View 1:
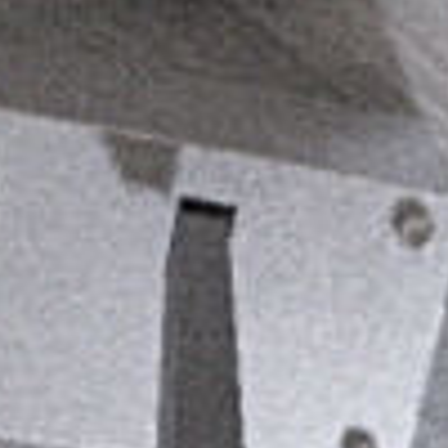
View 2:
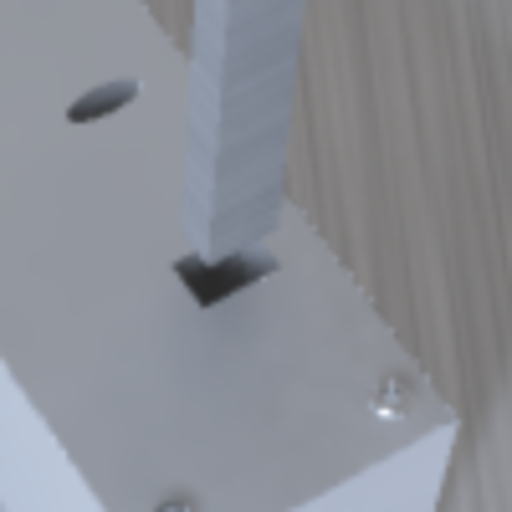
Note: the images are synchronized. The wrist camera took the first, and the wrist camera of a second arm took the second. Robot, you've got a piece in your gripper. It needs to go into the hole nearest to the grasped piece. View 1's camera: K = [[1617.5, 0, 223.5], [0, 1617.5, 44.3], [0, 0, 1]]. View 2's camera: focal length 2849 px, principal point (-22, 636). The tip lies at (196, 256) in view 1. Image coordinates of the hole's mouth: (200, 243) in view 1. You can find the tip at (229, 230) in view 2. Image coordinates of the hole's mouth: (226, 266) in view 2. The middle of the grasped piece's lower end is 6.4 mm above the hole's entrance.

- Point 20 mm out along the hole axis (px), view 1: (203, 303)
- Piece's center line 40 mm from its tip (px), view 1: (197, 400)
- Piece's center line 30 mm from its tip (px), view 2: (243, 72)
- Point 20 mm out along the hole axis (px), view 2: (236, 169)
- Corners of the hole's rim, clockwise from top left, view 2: (170, 265), (248, 223), (281, 267), (203, 309)
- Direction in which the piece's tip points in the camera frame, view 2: [0.03, 0.41, 0.91]
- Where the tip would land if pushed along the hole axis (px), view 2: (226, 260)
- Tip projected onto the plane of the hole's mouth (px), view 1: (195, 238)
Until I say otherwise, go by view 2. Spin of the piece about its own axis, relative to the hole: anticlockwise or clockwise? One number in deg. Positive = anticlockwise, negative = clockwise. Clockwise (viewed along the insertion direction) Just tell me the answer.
-0.3
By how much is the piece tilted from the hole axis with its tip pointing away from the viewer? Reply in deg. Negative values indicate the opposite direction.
-0.6
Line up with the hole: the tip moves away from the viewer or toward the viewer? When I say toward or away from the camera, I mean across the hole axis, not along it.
Toward
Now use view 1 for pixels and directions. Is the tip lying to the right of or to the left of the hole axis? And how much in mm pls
Left, 1 mm
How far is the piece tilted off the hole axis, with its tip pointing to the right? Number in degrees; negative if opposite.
0.7
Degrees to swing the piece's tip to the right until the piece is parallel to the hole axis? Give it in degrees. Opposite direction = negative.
-0.7
